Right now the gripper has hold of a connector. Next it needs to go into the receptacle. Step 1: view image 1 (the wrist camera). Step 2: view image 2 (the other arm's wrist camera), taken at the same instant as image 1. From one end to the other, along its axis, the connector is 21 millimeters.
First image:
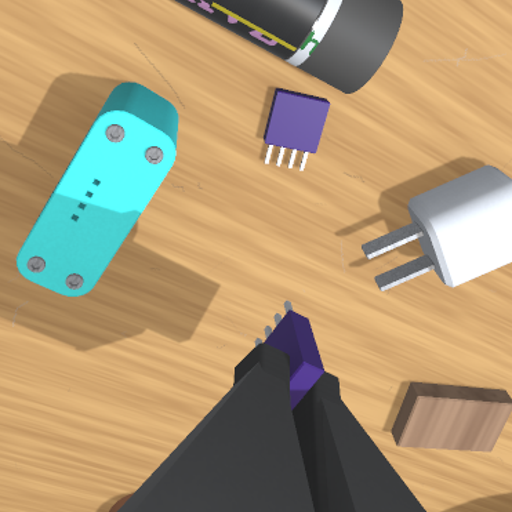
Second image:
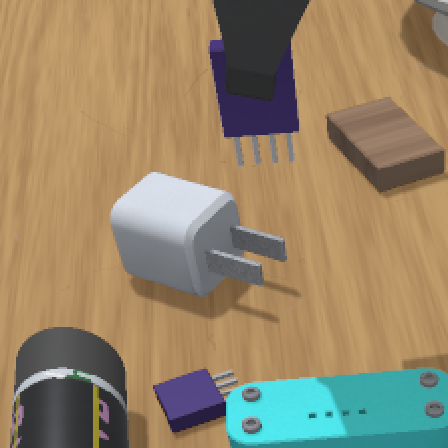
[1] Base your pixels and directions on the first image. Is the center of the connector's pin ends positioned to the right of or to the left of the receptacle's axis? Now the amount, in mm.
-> Right, 41.4 mm
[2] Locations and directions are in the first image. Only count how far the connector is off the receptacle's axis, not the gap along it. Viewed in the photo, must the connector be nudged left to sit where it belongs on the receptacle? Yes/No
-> Yes
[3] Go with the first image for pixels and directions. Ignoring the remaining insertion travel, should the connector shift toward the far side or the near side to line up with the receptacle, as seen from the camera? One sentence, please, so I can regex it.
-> It should shift toward the near side.
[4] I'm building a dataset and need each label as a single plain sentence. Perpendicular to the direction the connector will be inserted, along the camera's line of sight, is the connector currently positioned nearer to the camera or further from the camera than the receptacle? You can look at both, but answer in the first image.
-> It is positioned further from the camera.
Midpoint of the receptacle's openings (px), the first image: [85, 200]
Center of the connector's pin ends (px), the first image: [272, 321]
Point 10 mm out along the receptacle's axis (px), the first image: [77, 219]
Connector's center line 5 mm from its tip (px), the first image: [275, 337]
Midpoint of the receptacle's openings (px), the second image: [337, 413]
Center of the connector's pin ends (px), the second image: [266, 161]
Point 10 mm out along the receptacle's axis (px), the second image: [333, 375]
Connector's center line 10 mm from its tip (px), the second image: [259, 109]
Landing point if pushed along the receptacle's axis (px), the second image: [285, 296]
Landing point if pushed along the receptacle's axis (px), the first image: [257, 247]
